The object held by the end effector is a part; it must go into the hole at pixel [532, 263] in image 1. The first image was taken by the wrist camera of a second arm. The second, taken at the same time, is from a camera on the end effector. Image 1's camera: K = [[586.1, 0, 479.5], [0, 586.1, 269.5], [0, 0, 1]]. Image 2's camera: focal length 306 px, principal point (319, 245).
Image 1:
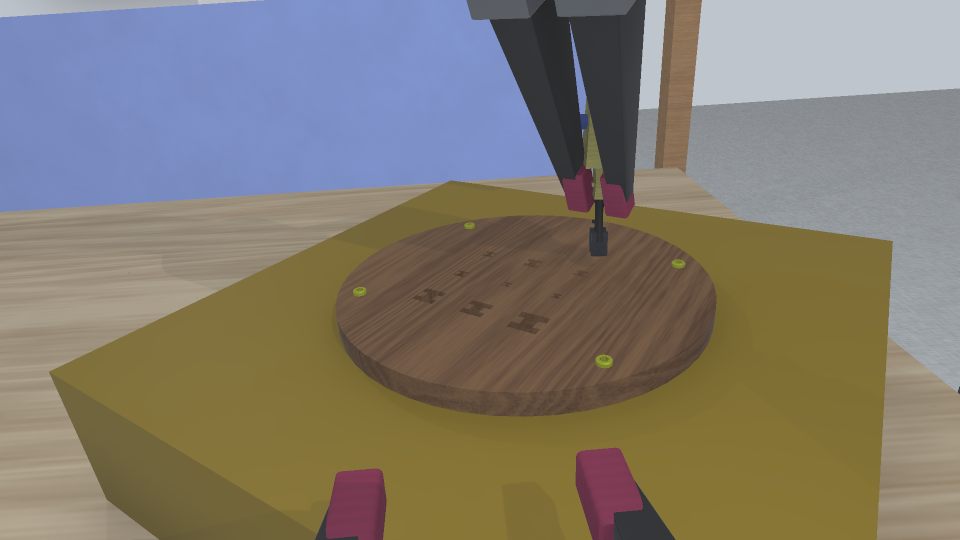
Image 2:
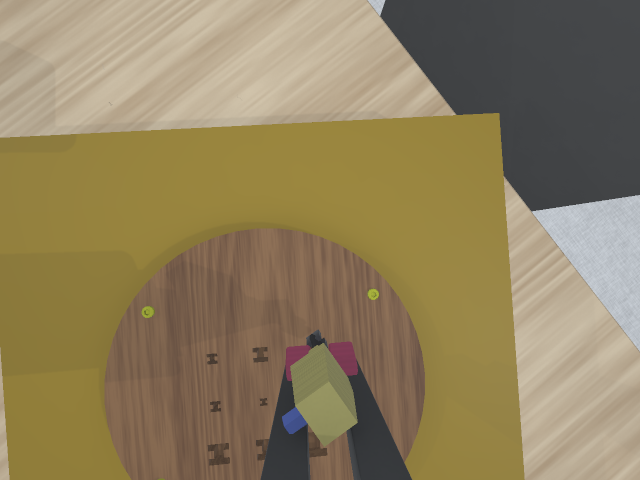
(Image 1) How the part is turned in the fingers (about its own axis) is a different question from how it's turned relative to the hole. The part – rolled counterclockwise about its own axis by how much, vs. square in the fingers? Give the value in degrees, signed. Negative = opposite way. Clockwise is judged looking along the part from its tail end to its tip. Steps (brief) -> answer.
Across its tip, its midline runs from (589, 253) to (605, 252)
Square in the fingers, that would run from (590, 251) to (605, 254)
So it's rolled about 31° counterclockwise
Answer: +31

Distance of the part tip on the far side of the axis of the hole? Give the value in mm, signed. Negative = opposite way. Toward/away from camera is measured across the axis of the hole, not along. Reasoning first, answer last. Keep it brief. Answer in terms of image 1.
Image 1: tip at (597, 253), hole at (532, 263)
Image 2: tip at (316, 339), hole at (260, 354)
Let g be the gap along the axis, d the offset away from image 1's camera, and s the offset to the right in image 1
s ≈ 22.9 mm
In image 1 it looks 3.0 mm out along the axis: 0.91 g + 0.42 d - 0.02 s = 3.0
In image 2 it looks 17.6 mm across the axis (right is positive): -0.78 d + 0.63 s = 17.6
Solving: g = 5.7 mm, d = -4.1 mm
Answer: -4.1

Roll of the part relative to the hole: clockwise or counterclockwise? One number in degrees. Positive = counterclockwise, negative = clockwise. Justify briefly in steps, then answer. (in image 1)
Across its tip, its midline runs from (589, 253) to (605, 252)
Matched to the hole, that would run from (590, 251) to (605, 254)
So it's rolled about 31° counterclockwise
Answer: +31

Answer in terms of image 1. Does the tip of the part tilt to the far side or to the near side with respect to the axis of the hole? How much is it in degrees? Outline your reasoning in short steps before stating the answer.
If it were straight, the part would be seen about 66° from end-on
It's seen about 66° from end-on
Its tail end leans 66 - 66 = 0°
Answer: 0°

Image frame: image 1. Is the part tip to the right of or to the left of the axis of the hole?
Right

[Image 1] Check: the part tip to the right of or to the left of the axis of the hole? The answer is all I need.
Right
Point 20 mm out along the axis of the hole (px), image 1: (531, 211)
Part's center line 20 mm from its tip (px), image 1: (599, 198)
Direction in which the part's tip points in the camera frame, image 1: [0.06, 0.90, 0.43]
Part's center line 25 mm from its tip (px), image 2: (319, 364)
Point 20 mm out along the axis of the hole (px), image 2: (251, 376)
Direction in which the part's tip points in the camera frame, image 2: [-0.05, 0.00, 1.00]
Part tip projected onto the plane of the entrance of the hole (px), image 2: (315, 334)
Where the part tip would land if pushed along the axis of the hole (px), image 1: (597, 268)

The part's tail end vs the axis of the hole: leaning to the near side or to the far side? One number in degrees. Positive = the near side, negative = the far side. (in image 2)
0

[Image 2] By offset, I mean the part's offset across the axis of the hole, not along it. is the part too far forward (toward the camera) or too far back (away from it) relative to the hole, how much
too far forward, 11.0 mm
